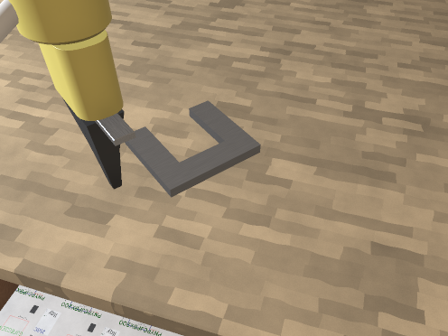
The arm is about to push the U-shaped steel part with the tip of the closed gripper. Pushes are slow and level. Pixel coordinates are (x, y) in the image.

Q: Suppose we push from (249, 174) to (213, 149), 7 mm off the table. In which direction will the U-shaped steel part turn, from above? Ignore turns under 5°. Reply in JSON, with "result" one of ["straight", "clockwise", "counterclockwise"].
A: {"result": "counterclockwise"}
